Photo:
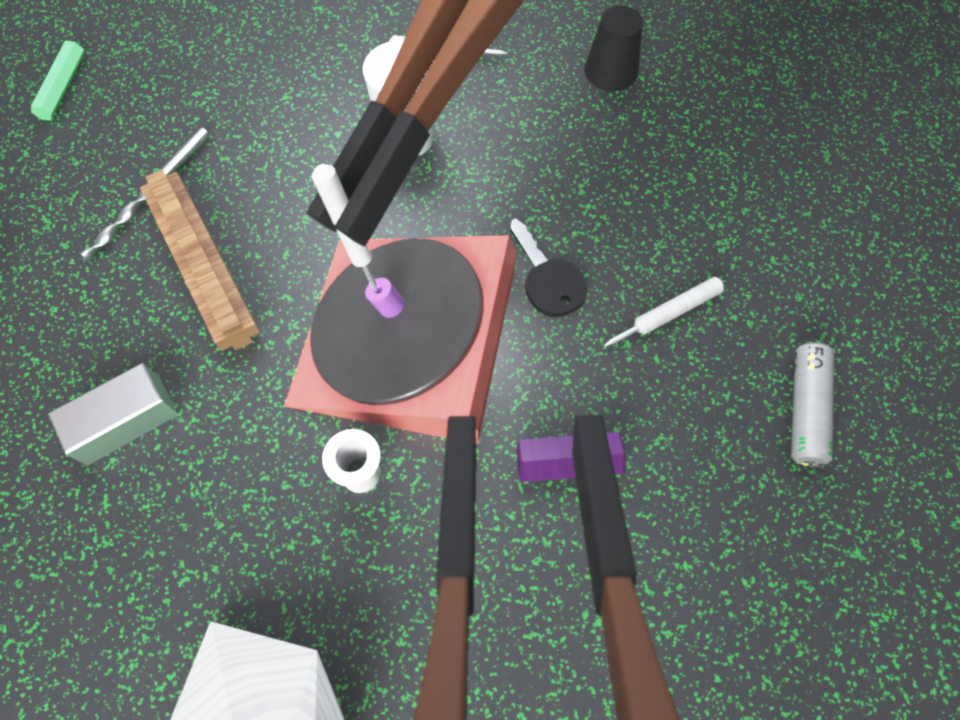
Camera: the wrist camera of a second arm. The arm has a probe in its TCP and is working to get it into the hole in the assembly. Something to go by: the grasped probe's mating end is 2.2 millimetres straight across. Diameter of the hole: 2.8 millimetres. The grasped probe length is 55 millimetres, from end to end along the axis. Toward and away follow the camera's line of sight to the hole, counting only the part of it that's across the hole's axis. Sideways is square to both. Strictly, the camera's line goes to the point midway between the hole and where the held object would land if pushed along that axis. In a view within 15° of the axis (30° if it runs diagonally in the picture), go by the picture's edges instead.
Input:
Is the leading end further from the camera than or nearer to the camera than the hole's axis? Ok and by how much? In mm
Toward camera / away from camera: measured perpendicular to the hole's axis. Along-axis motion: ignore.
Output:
nearer, 2.6 mm

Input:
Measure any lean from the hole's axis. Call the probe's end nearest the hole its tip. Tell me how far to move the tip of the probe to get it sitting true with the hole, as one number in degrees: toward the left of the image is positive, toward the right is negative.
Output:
-11.2°

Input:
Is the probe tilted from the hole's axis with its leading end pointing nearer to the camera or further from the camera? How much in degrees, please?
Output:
nearer, 0.8°
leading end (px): (376, 291)
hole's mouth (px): (378, 289)
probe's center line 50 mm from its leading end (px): (327, 181)
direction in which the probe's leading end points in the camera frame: [0.18, 0.57, 0.81]
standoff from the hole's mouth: 2.7 mm
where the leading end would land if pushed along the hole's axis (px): (380, 295)
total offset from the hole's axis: 2.7 mm
